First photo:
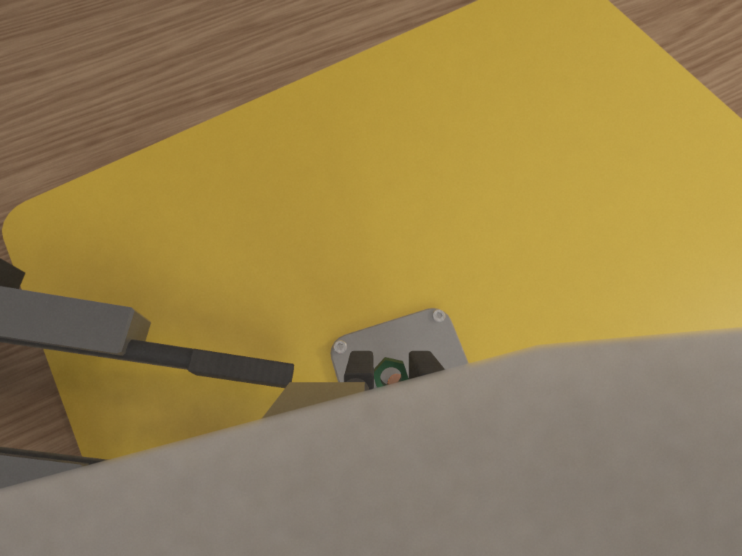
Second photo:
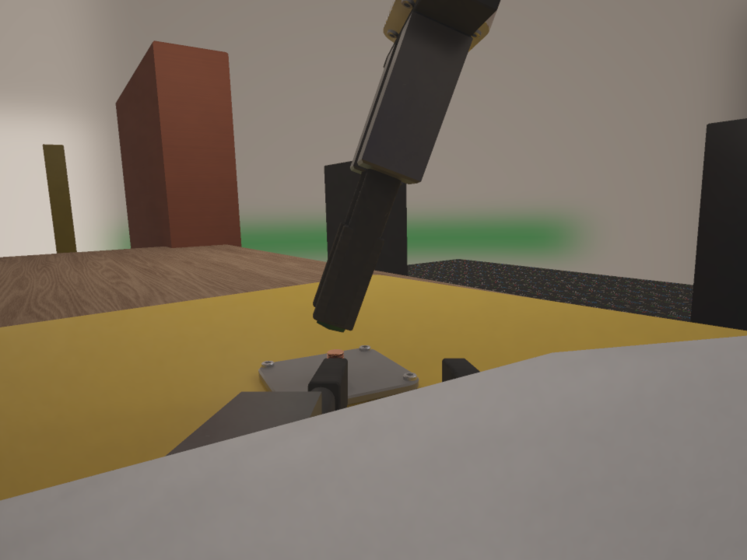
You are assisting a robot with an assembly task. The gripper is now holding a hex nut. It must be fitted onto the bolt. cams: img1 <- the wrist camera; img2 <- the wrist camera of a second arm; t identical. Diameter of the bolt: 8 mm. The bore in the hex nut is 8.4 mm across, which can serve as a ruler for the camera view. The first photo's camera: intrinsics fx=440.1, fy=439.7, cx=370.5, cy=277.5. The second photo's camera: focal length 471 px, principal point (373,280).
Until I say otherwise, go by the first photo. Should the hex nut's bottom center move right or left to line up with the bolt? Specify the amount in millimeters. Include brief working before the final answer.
Bottom at (390,374), bolt at (397,382)
Gap along the axis ≈ 13.0 mm
Pushed straight on, it lands at (388,379)
Its miss has a component of 8.5 px left
Scale that way ≈ 2.33 px/mm
Offset = 8.5 / 2.33 = 3.6 mm
So: 3.6 mm right
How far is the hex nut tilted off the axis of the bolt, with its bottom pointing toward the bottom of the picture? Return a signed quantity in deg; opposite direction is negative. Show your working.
Bottom at (390,374)
10 mm back along its center line: (391,380)
If it were straight, that would be at (392,370)
The difference has a component of 9.6 px toward the bottom of the picture
At about 2.67 px/mm, that's 9.6 / 2.67 = 3.6 mm
Its top leans asin(3.6 / 10) = 21° that way, so its bottom points toward the top of the picture
So: -21
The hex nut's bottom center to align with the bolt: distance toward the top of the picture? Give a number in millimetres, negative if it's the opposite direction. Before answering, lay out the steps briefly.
Bottom at (390,374), bolt at (397,382)
Gap along the axis ≈ 13.0 mm
Pushed straight on, it lands at (388,379)
Its miss has a component of 3.8 px toward the top of the picture
Scale that way ≈ 2.37 px/mm
Offset = 3.8 / 2.37 = 1.6 mm
So: -1.6
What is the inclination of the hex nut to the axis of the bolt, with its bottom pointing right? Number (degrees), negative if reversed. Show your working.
Bottom at (390,374)
10 mm back along its center line: (391,380)
If it were straight, that would be at (392,370)
The difference has a component of 0.5 px left
At about 2.63 px/mm, that's 0.5 / 2.63 = 0.2 mm
Its top leans asin(0.2 / 10) = 1° that way, so its bottom points right
So: 1
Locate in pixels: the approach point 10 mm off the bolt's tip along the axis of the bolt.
(399,379)
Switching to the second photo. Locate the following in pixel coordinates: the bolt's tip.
(335,351)
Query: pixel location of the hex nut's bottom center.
(331,326)
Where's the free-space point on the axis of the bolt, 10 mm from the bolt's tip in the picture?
(334,330)
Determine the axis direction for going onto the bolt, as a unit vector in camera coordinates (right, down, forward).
[0.02, 0.99, 0.16]
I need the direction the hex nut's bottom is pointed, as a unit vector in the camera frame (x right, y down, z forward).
[-0.34, 0.93, 0.12]
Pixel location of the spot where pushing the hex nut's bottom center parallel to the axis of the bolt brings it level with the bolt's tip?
(332,354)
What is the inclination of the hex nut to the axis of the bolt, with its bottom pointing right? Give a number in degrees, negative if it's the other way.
-21
